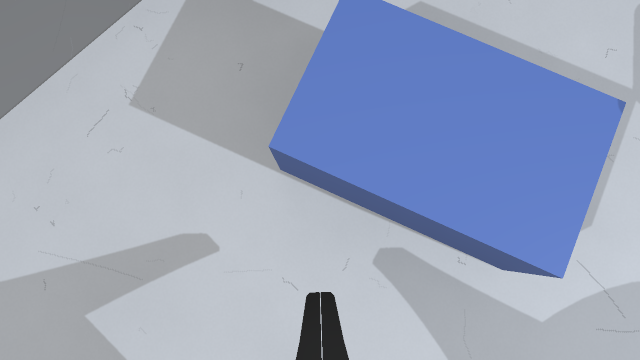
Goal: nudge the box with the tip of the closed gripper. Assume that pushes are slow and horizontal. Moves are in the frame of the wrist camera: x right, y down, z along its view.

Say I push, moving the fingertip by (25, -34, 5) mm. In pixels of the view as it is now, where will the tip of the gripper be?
(411, 168)

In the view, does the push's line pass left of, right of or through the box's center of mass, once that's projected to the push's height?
Through it

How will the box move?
It slides along with almost no turn.

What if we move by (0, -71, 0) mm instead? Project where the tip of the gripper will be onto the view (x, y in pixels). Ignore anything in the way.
(320, 29)

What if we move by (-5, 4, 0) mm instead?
(301, 312)

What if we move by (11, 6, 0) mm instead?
(360, 320)
